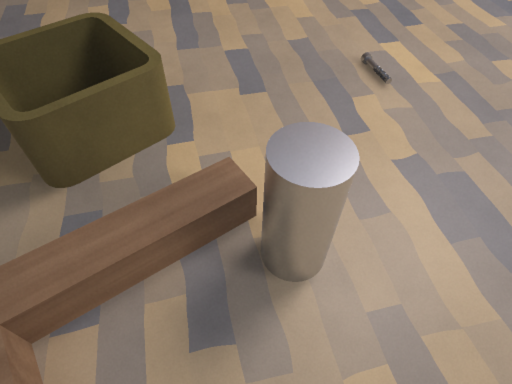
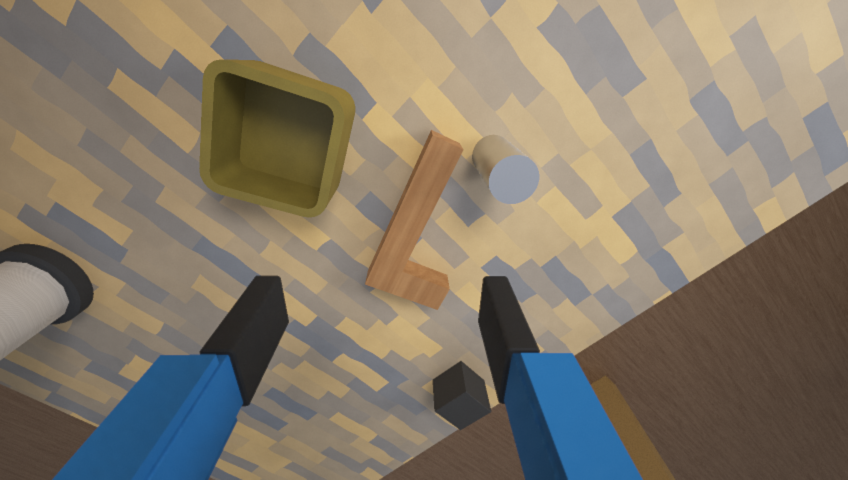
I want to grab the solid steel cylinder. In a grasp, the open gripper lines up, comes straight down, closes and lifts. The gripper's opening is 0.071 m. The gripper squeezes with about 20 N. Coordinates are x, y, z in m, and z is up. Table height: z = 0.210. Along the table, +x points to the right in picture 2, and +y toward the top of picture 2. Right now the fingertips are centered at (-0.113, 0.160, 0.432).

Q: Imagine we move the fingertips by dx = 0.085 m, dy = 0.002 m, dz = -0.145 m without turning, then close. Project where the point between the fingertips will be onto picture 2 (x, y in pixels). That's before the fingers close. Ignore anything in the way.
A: (513, 178)

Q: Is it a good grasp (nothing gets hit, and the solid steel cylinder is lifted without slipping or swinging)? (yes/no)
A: yes
